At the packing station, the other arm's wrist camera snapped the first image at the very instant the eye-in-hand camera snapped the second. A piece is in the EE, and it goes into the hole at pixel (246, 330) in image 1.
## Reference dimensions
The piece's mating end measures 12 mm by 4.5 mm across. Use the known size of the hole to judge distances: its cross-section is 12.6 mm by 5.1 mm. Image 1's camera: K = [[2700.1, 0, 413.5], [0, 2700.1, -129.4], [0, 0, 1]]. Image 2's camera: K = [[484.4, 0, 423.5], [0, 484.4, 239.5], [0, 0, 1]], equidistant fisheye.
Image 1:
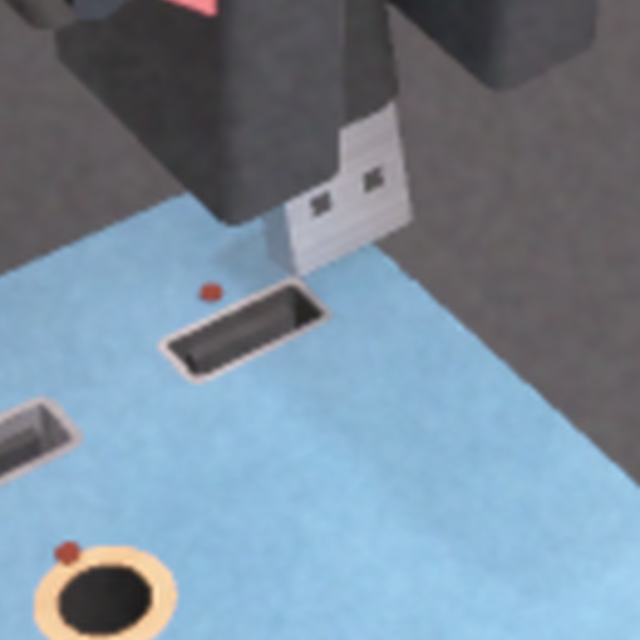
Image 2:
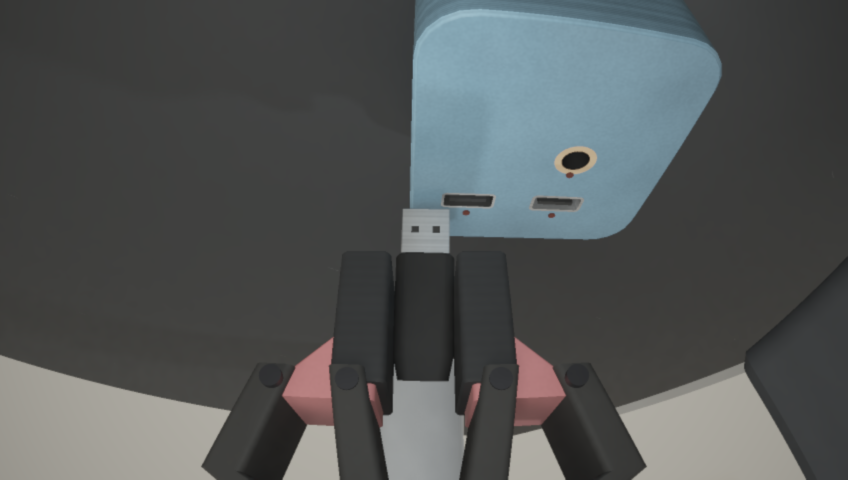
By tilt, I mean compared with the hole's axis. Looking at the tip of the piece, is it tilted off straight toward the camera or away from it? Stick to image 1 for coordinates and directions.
Toward
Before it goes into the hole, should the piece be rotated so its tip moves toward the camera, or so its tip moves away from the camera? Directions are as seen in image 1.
It should be rotated so its tip moves away from the camera.
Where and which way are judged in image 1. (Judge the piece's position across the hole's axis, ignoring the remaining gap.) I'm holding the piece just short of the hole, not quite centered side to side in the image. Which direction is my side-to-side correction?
Leftward.
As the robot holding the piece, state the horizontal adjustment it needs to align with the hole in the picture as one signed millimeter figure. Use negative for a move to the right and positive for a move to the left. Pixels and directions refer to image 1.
+8.3 mm
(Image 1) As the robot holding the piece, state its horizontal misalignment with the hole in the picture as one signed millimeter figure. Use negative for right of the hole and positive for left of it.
-8.3 mm
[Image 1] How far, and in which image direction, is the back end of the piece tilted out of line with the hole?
5.8° to the left
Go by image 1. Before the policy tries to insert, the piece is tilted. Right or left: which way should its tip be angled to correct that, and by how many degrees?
Left, 5.8 degrees
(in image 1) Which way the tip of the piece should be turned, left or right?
It should be turned to the left.
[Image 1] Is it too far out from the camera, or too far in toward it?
Too far out from the camera, 7.3 mm.
